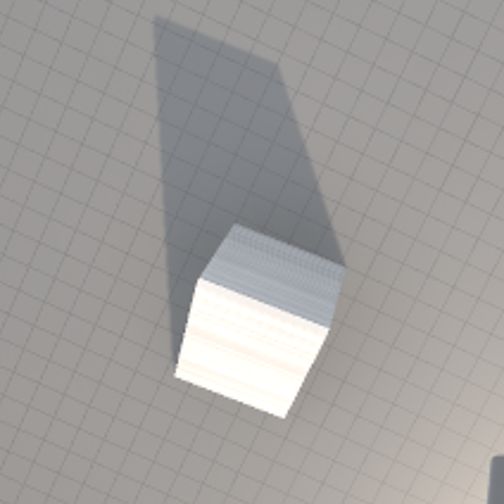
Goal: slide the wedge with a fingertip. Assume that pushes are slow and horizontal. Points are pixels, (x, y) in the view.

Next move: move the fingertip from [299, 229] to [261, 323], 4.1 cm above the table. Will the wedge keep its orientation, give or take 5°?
Yes
